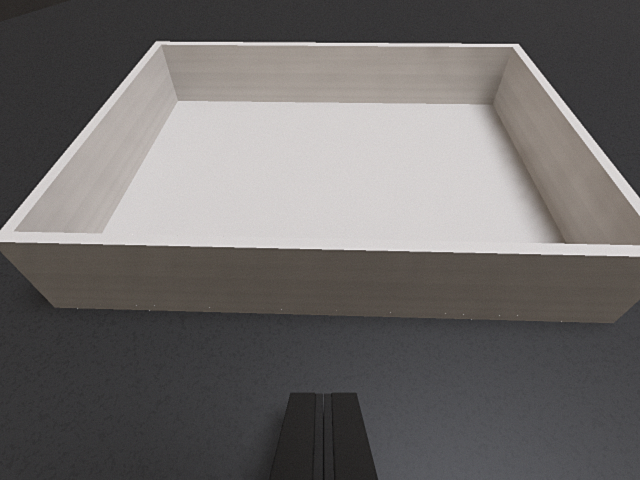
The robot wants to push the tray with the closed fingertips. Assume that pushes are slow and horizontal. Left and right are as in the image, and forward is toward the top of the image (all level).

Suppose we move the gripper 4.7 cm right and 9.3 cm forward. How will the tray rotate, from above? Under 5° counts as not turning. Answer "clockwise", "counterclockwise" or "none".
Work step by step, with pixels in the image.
The push goes from (323, 417) to (433, 185).
In the image, it goes mostly up.
The center of mass is at (331, 163).
The push's line passes right of the center of mass.
Pushing up, right of the center of mass, turns it counterclockwise.
Answer: counterclockwise

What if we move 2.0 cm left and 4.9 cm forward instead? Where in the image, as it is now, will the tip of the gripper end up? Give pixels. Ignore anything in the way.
(265, 269)

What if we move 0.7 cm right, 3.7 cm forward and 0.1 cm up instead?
(346, 296)

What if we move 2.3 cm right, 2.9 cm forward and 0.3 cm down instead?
(396, 325)

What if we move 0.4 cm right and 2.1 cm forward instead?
(335, 342)
